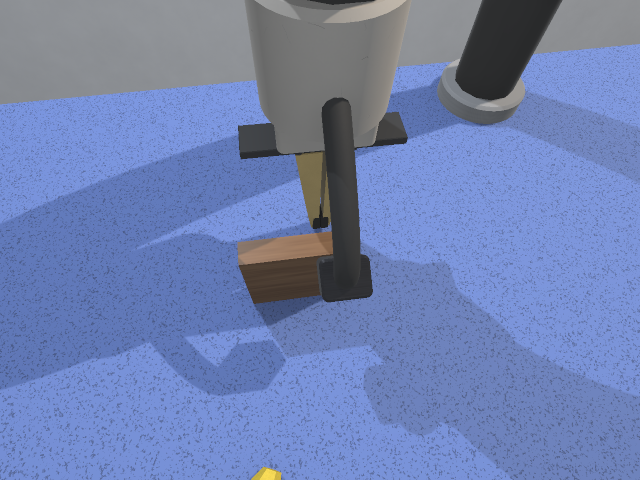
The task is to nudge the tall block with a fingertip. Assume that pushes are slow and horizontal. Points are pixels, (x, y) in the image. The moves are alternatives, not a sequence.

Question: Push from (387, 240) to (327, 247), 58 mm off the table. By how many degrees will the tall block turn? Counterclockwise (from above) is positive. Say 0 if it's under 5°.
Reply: 0

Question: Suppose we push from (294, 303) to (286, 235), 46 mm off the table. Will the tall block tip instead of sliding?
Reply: Yes

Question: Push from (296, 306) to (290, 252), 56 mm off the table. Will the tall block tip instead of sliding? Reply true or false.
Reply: true
